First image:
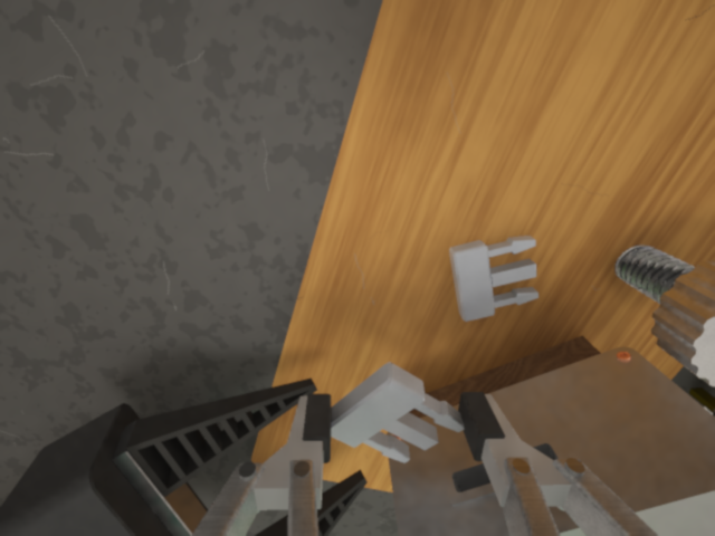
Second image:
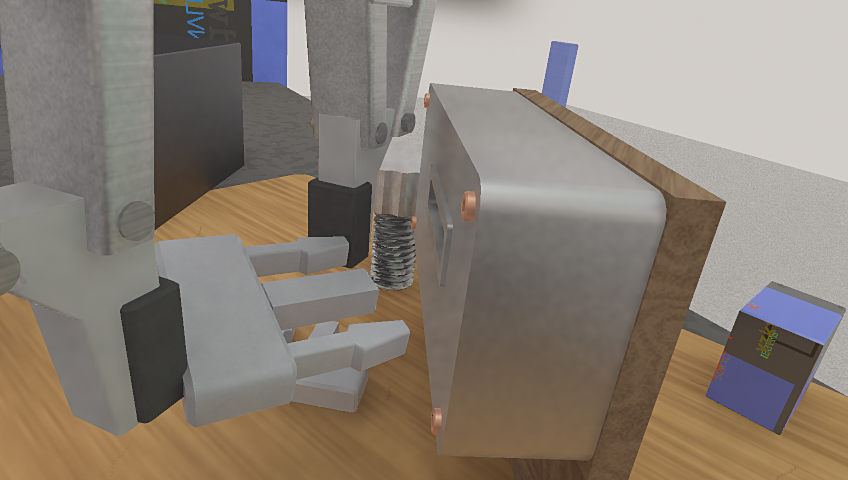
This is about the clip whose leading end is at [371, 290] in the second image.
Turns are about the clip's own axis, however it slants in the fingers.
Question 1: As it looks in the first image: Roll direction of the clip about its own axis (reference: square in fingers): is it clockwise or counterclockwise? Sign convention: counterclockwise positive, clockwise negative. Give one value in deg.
-8

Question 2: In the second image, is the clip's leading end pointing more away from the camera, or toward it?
Away
